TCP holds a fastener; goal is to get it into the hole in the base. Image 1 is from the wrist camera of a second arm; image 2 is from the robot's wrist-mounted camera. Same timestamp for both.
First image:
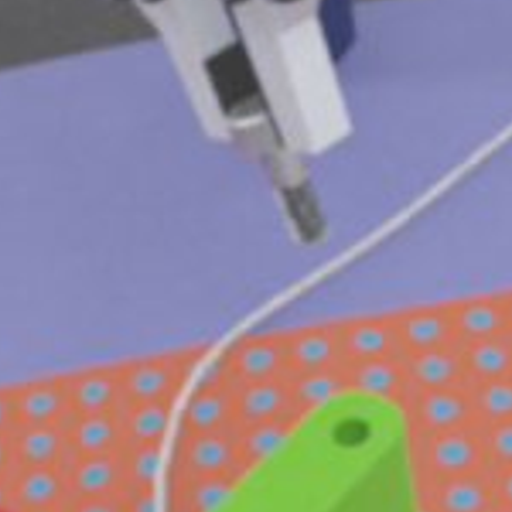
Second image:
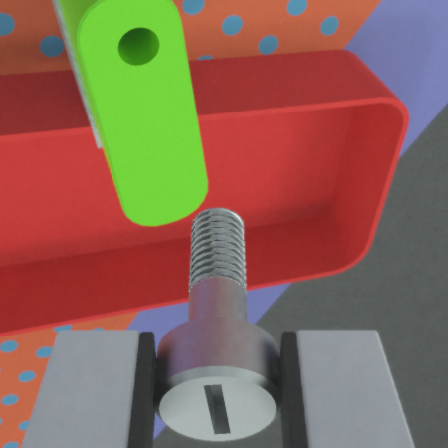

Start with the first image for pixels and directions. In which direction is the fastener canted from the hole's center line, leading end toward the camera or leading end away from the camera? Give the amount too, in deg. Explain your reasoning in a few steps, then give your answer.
If it were straight, the fastener would be seen about 51° from end-on
It's seen about 66° from end-on
Its back end leans 66 - 51 = 15° away from the camera, so its leading end points toward the camera
Answer: Toward, 15°
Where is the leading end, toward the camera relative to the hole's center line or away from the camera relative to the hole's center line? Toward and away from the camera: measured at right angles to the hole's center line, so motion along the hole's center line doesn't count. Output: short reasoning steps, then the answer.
The first image: leading end at (312, 237), hole at (351, 432)
The second image: leading end at (217, 225), hole at (139, 46)
Let g be the gap along the axis, d the offset away from the first image's camera, and s the offset to the right in the first image
s ≈ -0.6 mm
In the first image it looks 40.3 mm out along the axis: 0.69 g + 0.73 d = 40.3
In the second image it looks 29.0 mm out along the axis: 0.52 g - 0.7 d - 0.5 s = 29.0
Solving: g = 57.0 mm, d = 1.3 mm
Answer: Away
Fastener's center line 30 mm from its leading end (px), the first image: (261, 107)
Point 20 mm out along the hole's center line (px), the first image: (339, 371)
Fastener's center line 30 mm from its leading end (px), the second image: (217, 404)
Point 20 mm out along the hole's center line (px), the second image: (163, 95)
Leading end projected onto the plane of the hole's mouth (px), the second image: (132, 46)
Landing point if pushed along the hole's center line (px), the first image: (347, 428)
